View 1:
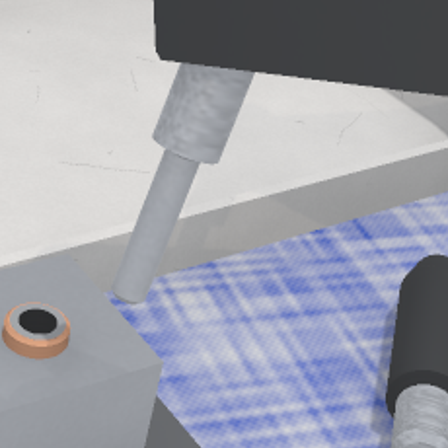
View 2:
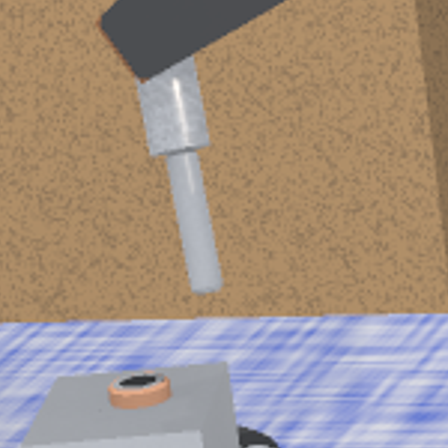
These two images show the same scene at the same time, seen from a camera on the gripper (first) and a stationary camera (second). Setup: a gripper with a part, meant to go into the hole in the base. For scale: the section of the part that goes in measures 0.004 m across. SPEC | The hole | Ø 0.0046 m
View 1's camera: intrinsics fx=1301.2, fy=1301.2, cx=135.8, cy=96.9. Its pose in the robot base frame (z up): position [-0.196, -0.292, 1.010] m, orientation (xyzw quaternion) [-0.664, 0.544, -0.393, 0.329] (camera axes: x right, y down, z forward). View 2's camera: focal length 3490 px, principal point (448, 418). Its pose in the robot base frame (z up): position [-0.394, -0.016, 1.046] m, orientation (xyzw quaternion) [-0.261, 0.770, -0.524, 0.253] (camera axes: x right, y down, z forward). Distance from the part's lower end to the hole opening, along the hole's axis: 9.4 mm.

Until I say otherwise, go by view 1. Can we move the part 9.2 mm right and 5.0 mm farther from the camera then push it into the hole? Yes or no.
No. That move goes the wrong way. Swing the part's top 10° left and 15° closer to the camera, pivoting on its tip. Move the part 9.2 mm left and 5.0 mm farther from the camera. Then guide it straight in.
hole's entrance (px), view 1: (37, 321)
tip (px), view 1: (126, 298)
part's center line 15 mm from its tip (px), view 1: (175, 174)
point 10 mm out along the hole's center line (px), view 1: (49, 251)
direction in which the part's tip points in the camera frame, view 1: [-0.35, 0.91, 0.22]
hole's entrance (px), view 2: (138, 381)
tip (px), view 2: (208, 292)
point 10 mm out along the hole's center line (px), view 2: (126, 305)
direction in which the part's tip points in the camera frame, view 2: [0.19, 0.98, 0.02]
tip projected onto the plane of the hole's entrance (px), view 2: (218, 363)
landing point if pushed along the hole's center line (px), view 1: (112, 364)
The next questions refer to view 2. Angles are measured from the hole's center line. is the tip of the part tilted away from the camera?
no
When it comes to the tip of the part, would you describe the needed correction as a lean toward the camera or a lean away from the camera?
Away
